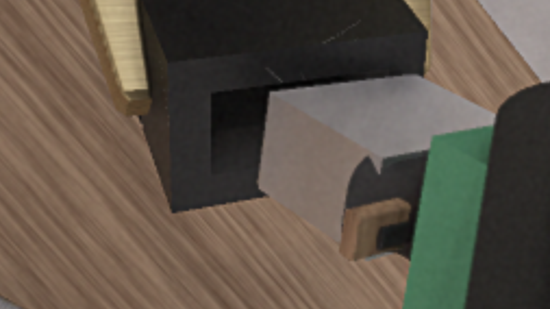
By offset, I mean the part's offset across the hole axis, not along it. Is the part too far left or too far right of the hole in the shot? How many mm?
Right, 4.6 mm
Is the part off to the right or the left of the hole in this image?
The right
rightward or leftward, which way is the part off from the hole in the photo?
rightward
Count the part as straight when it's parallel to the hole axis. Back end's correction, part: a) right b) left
b
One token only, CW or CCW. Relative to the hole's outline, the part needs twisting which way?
CCW
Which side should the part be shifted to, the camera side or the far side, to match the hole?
The far side, 0.7 mm.
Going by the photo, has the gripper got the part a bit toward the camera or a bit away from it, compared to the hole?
A bit toward the camera, 0.7 mm.
